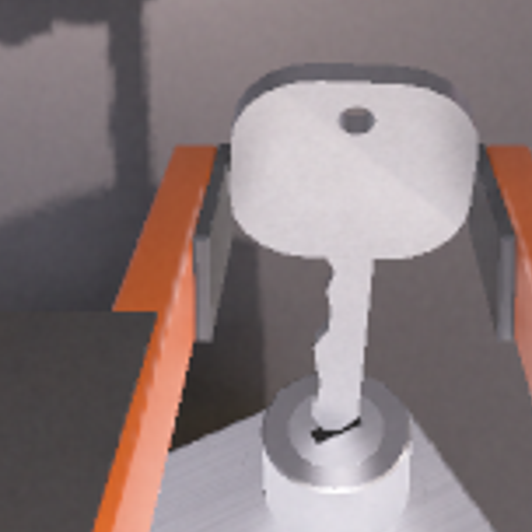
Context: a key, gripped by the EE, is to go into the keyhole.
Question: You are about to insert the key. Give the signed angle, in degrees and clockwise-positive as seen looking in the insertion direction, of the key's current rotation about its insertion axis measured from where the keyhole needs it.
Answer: +29°

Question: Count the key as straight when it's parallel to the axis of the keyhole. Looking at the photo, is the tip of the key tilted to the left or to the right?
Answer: To the left.
